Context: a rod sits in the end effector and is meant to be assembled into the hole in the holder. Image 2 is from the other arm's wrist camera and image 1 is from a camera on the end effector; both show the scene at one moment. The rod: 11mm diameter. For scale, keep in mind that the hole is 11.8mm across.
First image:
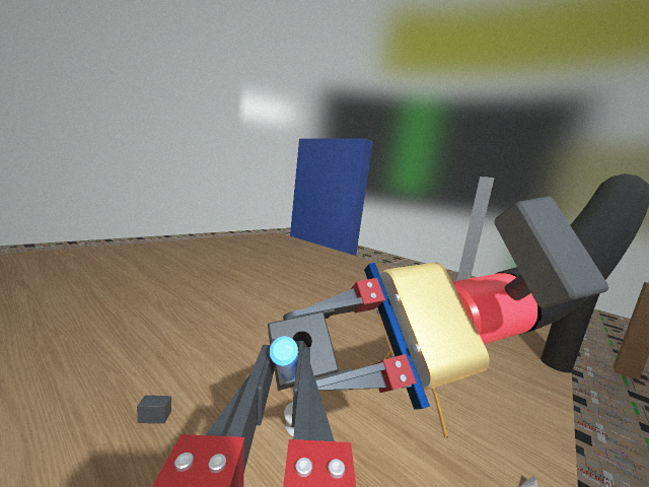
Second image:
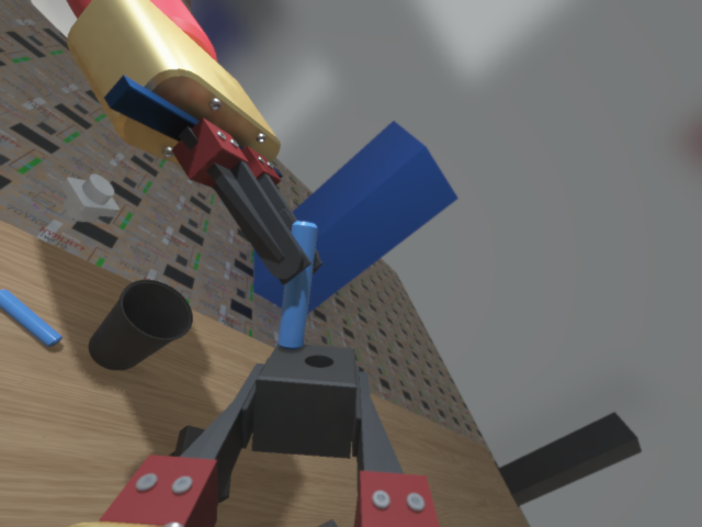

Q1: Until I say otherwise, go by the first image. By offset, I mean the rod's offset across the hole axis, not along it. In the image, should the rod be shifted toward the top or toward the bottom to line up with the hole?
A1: Toward the top
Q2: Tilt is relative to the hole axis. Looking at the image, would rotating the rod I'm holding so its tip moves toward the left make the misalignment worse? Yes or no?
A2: No
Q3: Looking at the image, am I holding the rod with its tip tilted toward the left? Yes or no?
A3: No
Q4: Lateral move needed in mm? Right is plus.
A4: 6 mm
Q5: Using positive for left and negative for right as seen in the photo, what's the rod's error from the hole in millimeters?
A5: +6 mm
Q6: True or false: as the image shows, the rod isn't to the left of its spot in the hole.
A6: False
